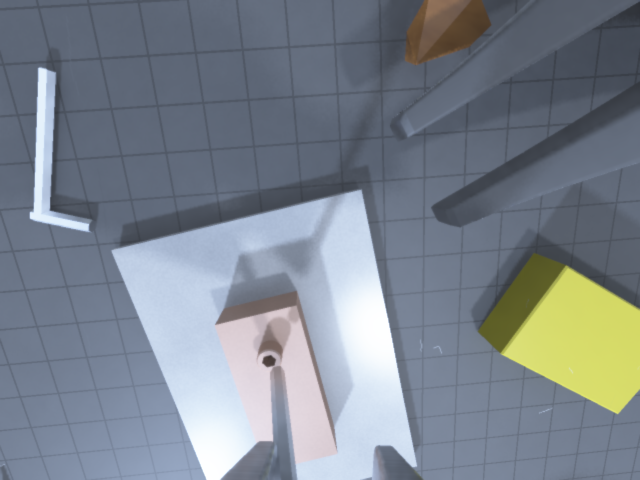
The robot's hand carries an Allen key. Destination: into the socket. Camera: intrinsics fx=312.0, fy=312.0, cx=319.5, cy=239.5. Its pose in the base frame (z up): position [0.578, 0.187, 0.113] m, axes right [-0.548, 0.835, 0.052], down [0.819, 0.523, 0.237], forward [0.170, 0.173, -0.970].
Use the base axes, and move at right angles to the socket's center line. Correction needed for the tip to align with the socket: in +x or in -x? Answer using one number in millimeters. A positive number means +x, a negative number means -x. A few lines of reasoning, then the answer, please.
Move right ≈ -3.0 mm, along [-0.40, 0.91, 0.00]
Move away from the camera ≈ -1.2 mm, along [0.91, 0.40, 0.00]
x: -3.0 × -0.4 + -1.2 × 0.91 = 0.1 mm
=> 0.1
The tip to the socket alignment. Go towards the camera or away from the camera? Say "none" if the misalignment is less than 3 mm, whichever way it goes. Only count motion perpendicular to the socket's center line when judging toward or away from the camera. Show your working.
Tip at (277, 371), socket at (269, 361)
Gap along the axis ≈ 2.9 mm
Pushed straight in, it lands at (277, 365)
Its miss has a component of 3.3 px away from the camera
Scale that way ≈ 2.71 px/mm
Offset = 3.3 / 2.71 = 1.2 mm
=> none
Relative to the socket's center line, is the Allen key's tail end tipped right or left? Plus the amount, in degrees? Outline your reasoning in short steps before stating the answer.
Tip at (277, 371)
30 mm back along its center line: (283, 453)
If it were straight, that would be at (266, 457)
The difference has a component of 16.7 px right
At about 4.46 px/mm, that's 16.7 / 4.46 = 3.7 mm
Its tail end leans asin(3.7 / 30) = 7° that way, so its tip points left
=> Right, 7 degrees
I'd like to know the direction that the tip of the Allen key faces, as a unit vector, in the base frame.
[0.09, -0.10, -0.99]
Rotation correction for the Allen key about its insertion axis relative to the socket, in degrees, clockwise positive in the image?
-14
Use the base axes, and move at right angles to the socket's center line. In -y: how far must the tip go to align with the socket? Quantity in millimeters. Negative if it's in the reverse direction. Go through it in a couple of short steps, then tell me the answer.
Move right ≈ -3.0 mm, along [-0.40, 0.91, 0.00]
Move away from the camera ≈ -1.2 mm, along [0.91, 0.40, 0.00]
y: -3.0 × 0.91 + -1.2 × 0.4 = -3.2 mm
=> 3.2
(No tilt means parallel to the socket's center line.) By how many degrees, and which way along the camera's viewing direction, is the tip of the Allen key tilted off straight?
3° away from the camera
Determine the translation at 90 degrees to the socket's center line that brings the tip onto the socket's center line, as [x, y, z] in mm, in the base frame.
[0.1, -3.3, 0.0]
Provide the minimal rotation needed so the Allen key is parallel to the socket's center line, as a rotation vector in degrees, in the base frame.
[6, 5, 0]
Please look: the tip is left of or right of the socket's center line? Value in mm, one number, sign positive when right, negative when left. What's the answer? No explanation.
3.0
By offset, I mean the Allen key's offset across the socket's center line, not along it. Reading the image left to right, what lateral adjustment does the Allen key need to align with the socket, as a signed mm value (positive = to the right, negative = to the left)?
-3.0 mm
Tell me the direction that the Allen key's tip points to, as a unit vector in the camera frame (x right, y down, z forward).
[-0.18, -0.21, 0.96]
